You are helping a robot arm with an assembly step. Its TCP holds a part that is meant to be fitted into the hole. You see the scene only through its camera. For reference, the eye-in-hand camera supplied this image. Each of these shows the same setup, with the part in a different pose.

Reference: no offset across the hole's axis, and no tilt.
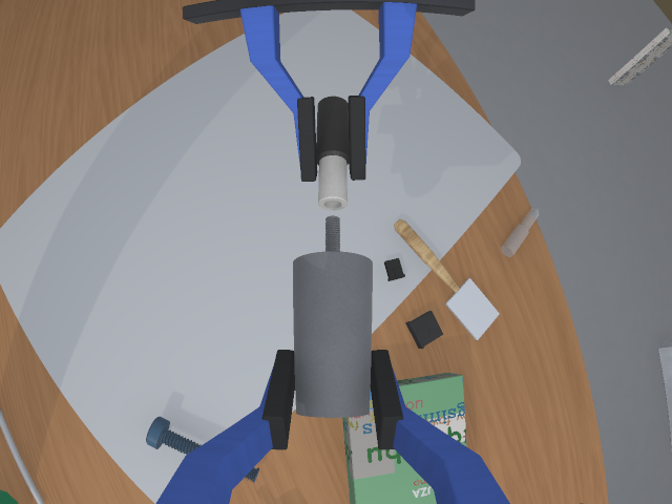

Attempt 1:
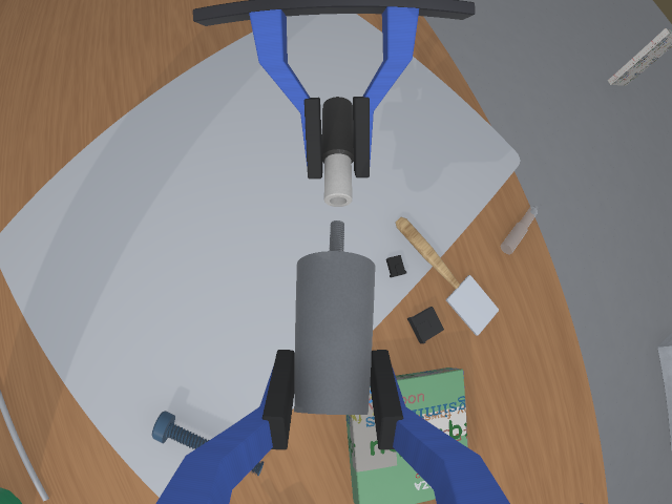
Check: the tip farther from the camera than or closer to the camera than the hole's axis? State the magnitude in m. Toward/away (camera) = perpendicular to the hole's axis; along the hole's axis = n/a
0.0000 m

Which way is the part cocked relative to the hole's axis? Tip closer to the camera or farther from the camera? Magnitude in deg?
Farther, 4.5°

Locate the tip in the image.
(337, 223)

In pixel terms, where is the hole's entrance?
(338, 201)

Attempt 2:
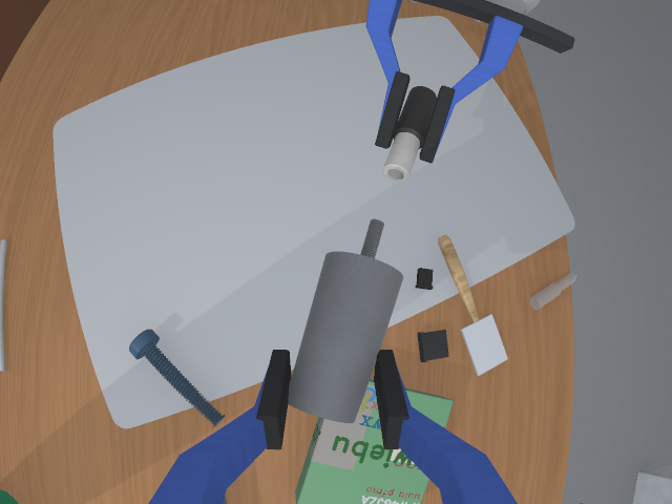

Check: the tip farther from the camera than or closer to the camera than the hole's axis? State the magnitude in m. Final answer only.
Closer, 0.0012 m

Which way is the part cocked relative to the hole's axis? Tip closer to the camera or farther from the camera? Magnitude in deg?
Closer, 5.5°

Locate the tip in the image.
(377, 222)

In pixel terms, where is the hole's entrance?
(395, 174)

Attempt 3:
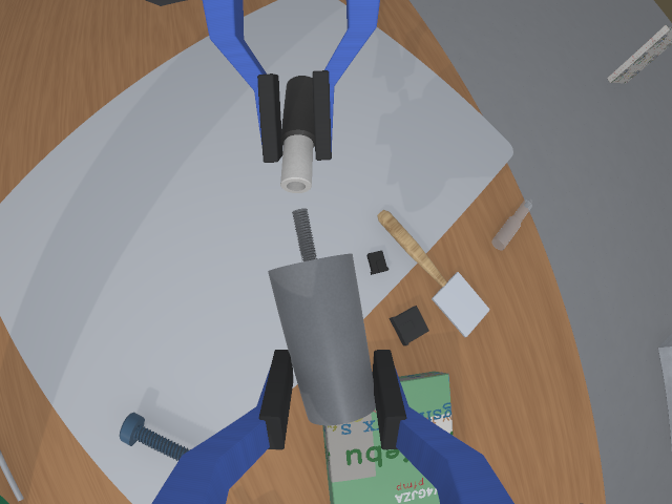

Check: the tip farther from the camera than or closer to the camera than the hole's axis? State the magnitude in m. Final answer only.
Closer, 0.0030 m

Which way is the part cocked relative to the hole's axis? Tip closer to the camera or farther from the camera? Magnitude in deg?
Closer, 14.0°

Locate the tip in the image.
(299, 210)

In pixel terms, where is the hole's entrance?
(296, 186)
